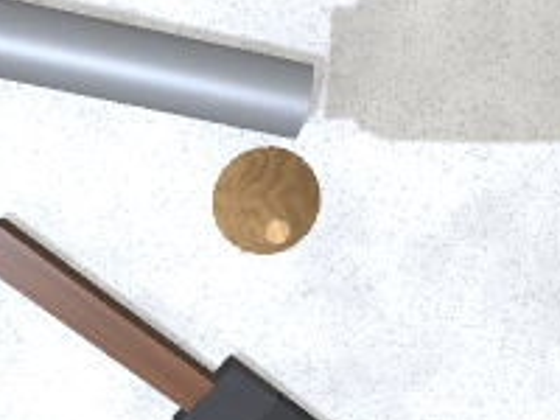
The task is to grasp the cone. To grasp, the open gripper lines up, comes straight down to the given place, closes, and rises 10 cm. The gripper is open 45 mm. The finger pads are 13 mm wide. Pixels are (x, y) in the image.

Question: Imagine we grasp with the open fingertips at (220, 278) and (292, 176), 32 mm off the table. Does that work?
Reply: Yes.
